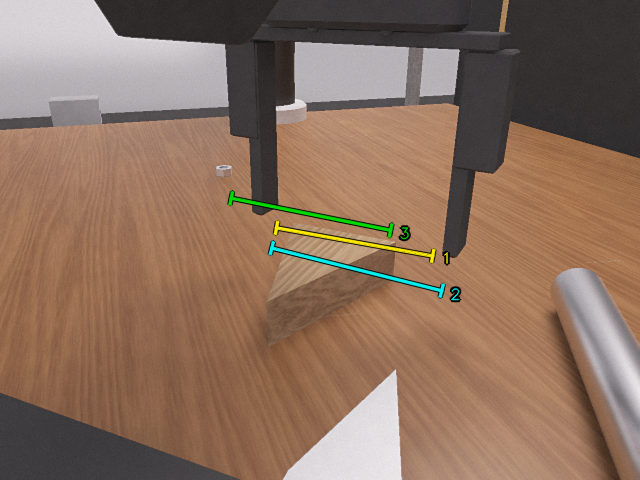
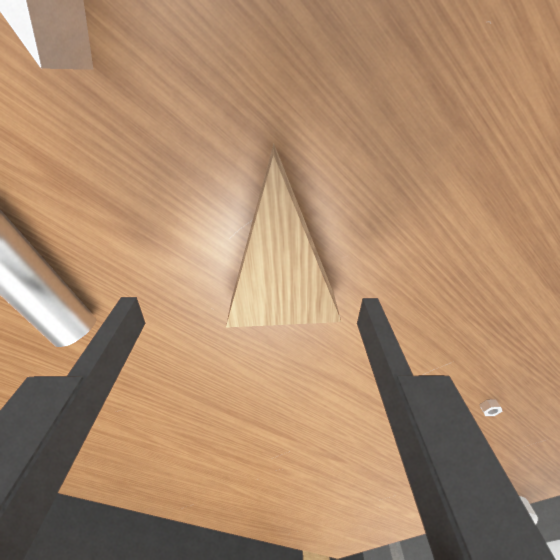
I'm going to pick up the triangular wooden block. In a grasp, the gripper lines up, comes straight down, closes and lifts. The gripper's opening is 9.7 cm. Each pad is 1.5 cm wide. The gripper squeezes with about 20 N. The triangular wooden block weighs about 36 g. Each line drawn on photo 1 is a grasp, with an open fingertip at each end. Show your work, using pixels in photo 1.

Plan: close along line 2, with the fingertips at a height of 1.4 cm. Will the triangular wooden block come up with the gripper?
Open fingertips: (271, 248) and (441, 290)
Way in: clear.
The fingers overlap it by 0.9 cm from their tips.
Width at the pads: 5.0 cm
Once gripped, the pads press on it about 20° from head-on.
Weight: about 36 g
Center of mass: (321, 271), 0.7 cm horizontally from the middle of where it's gripped
The pads can hold that.
Answer: Yes.
